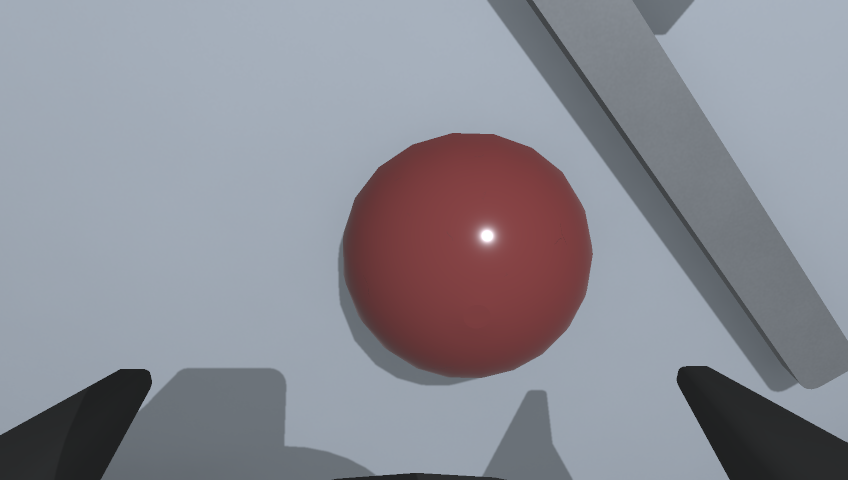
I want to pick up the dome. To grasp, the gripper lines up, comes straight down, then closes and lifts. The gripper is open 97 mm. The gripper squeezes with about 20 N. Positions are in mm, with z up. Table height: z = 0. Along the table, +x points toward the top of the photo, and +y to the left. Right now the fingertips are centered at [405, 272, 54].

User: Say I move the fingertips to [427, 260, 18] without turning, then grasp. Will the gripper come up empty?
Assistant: Yes.

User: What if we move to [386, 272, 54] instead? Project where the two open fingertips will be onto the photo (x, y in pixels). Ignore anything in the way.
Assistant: [169, 458] and [660, 454]

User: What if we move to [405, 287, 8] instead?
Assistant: [165, 267] and [548, 266]
